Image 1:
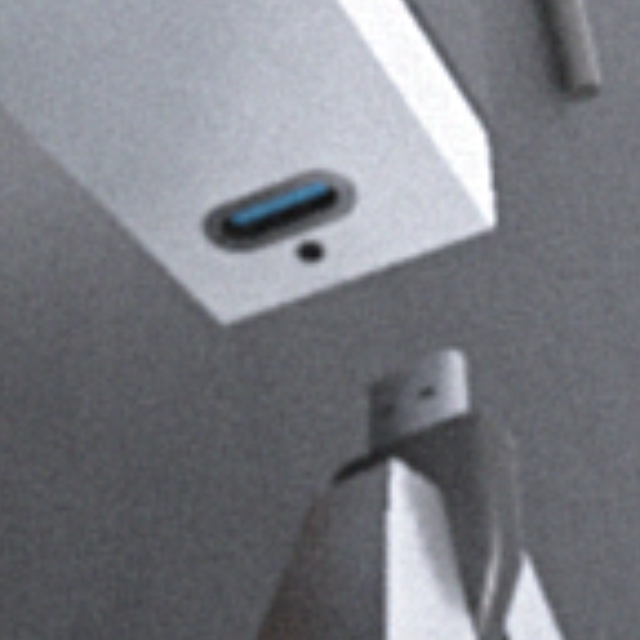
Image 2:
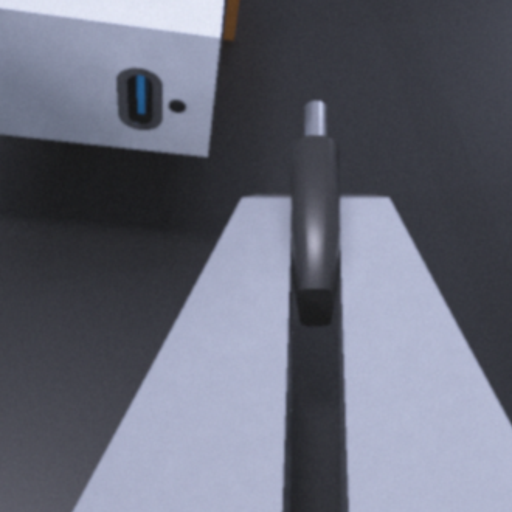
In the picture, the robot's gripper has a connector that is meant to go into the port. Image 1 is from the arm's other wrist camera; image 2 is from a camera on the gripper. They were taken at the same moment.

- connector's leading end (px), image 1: (414, 372)
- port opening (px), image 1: (278, 212)
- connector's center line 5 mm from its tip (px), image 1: (418, 428)
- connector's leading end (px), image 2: (315, 122)
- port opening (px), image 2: (140, 100)
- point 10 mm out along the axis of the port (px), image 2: (128, 172)
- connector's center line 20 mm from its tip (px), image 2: (315, 273)
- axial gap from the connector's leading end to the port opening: 0 mm
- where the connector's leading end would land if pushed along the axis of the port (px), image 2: (315, 121)
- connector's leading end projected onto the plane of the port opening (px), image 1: (414, 371)
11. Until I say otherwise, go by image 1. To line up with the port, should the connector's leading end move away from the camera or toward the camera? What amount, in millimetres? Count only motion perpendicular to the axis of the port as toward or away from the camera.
toward, 18 mm
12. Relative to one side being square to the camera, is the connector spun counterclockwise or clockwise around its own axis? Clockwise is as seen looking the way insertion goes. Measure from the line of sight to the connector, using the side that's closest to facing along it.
counterclockwise
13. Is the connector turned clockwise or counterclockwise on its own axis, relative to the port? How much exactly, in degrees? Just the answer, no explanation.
counterclockwise, 11 degrees
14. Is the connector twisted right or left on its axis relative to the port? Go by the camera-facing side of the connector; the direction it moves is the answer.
left
